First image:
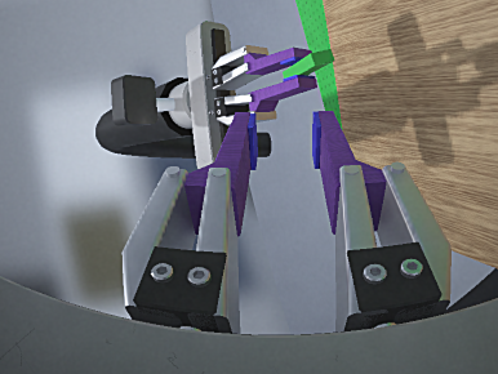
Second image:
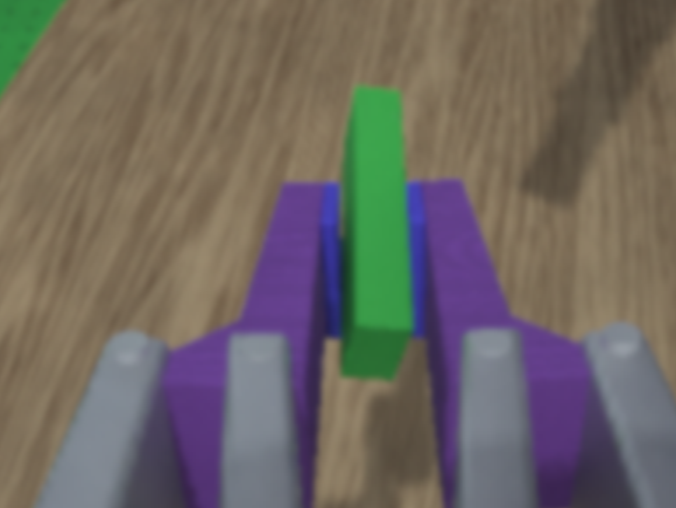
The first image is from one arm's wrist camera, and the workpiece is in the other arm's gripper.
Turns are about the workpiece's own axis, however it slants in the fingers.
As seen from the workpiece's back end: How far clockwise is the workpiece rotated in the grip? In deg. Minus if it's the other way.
10
